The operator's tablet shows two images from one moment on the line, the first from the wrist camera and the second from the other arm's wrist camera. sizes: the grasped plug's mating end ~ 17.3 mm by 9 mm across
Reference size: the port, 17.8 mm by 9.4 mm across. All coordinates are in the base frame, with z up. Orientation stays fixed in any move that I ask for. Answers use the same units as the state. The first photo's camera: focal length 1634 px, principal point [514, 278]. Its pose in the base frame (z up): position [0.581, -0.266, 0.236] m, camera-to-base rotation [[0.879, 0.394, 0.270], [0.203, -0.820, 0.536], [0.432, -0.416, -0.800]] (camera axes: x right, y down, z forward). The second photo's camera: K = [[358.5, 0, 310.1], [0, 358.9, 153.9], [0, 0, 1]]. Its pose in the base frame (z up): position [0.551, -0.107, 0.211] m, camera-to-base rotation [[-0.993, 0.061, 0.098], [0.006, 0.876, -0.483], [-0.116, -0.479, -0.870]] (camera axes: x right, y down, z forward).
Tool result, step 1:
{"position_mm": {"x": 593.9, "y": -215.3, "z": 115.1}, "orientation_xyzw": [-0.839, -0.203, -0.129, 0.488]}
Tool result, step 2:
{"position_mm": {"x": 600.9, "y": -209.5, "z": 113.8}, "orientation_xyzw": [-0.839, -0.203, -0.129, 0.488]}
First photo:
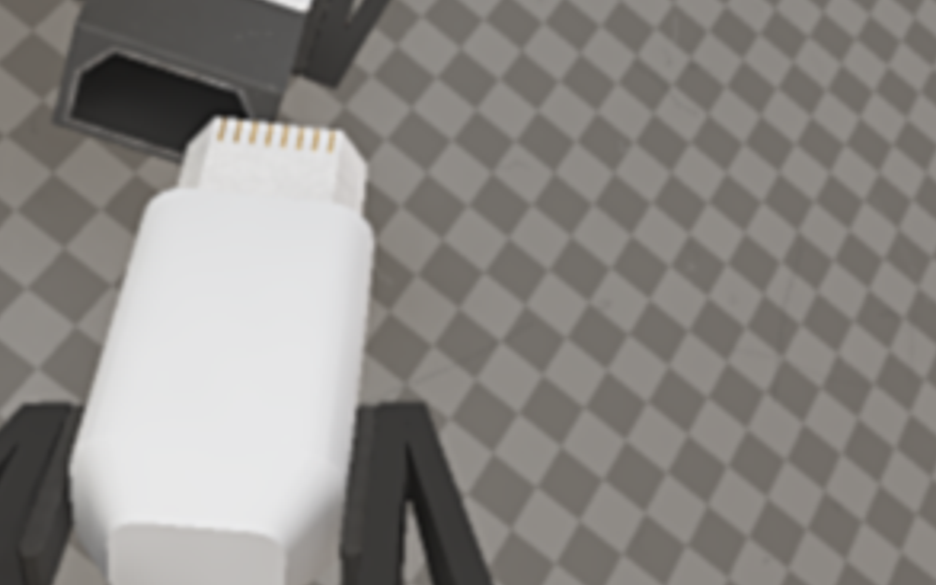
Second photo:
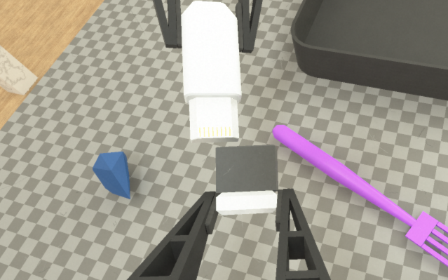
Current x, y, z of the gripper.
{"x": 600.9, "y": -209.5, "z": 113.8}
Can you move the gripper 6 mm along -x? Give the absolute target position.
{"x": 594.9, "y": -209.5, "z": 113.8}
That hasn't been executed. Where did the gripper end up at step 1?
{"x": 593.9, "y": -215.3, "z": 115.1}
